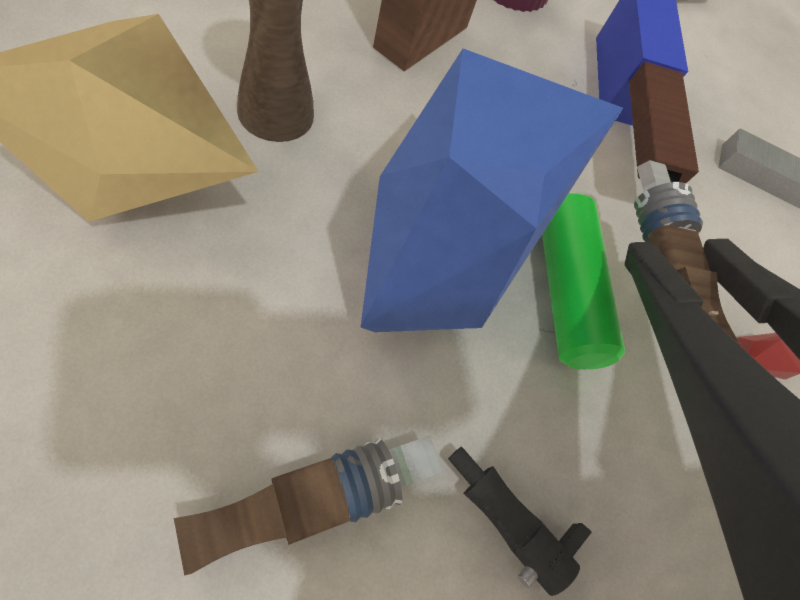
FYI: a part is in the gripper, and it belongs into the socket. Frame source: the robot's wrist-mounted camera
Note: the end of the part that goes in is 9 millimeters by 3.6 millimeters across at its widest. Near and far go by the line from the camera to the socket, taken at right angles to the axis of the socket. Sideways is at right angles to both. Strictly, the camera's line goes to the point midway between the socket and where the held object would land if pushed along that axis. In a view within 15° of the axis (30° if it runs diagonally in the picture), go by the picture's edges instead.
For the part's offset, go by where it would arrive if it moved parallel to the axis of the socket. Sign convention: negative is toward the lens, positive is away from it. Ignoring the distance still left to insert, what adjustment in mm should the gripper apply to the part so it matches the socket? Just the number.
12.7
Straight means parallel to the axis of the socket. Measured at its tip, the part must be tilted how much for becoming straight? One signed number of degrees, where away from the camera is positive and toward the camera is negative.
+6.9°
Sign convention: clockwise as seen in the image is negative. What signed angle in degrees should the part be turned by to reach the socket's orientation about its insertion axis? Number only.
8.3
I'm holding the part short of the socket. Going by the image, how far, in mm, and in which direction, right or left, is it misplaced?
3.8 mm, left
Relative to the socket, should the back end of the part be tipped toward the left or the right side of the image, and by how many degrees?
Toward the left side, 7.4 degrees
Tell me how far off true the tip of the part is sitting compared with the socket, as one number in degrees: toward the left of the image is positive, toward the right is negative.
7.4°
